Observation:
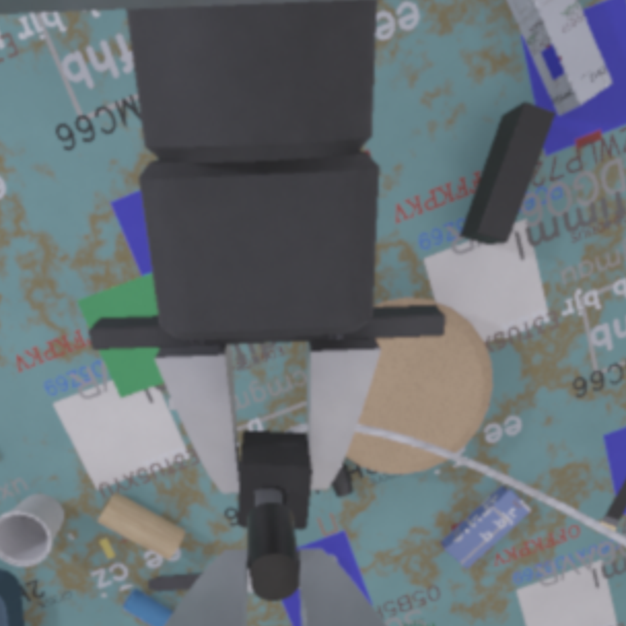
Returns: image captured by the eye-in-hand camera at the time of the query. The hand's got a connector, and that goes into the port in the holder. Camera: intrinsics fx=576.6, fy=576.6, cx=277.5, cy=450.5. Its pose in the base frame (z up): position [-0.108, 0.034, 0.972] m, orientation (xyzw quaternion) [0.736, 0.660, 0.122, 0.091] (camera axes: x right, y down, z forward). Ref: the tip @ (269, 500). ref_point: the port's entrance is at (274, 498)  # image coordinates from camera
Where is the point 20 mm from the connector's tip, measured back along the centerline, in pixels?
(272, 542)
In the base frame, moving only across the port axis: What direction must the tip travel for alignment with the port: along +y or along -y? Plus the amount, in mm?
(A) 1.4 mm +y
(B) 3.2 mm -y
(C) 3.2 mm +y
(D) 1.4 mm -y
A
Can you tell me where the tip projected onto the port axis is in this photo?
(274, 502)
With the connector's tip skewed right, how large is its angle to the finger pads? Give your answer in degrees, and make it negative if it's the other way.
-2.0
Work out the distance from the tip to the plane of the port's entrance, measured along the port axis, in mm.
2.1
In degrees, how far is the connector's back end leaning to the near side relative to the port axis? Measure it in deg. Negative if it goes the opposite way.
0.0
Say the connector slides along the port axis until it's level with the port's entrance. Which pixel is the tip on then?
(269, 496)
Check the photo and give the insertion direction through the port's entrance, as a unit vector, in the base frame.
[-0.16, 0.06, -0.99]
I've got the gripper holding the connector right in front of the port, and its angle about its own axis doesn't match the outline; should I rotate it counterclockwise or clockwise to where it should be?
Rotate it 8.5° clockwise.
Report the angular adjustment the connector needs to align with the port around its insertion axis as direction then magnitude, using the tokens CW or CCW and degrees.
CW 8.5
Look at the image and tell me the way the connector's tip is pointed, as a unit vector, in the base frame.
[-0.16, 0.02, -0.99]
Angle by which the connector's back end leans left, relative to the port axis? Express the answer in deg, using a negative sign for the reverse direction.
-2.0
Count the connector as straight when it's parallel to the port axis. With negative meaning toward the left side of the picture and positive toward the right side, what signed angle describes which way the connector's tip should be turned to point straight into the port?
+2.0°
